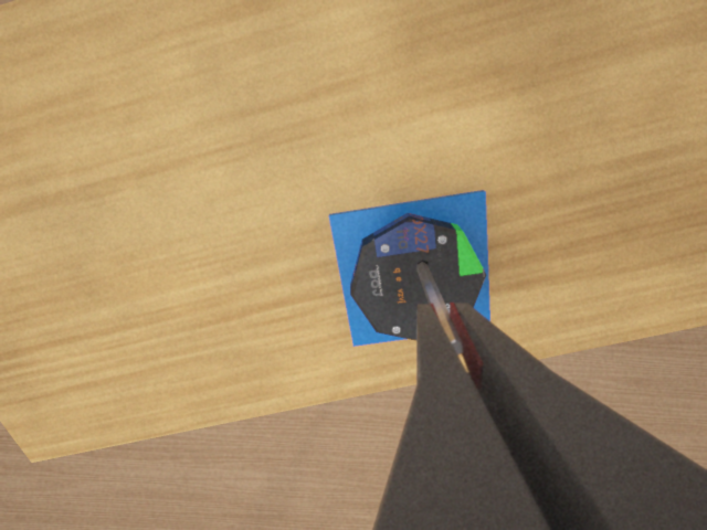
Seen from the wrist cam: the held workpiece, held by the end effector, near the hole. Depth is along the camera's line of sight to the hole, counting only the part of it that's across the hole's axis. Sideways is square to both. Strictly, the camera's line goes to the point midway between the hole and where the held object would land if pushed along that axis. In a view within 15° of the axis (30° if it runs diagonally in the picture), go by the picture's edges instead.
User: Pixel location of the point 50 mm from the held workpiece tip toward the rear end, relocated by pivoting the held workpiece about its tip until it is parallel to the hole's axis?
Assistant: [444, 324]
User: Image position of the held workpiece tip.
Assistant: [422, 267]
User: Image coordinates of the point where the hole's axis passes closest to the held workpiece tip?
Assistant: [425, 272]
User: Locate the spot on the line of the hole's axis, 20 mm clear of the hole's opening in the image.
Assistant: [430, 283]
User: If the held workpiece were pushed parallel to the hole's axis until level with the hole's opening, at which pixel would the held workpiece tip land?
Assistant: [419, 260]
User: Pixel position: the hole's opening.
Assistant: [423, 265]
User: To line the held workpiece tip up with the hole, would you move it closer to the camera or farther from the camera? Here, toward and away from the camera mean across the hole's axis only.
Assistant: Farther
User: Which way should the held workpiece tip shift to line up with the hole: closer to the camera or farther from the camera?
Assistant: Farther
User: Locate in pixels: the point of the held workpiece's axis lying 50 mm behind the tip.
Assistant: [439, 310]
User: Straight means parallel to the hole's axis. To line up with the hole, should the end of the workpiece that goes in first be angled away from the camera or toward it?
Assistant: toward
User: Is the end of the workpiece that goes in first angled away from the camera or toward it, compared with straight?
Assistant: away
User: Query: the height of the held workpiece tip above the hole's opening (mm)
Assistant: 8.1 mm
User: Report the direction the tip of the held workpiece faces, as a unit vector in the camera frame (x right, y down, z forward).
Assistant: [0.04, -0.29, 0.96]
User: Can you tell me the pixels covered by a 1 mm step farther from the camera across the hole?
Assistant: 1.9
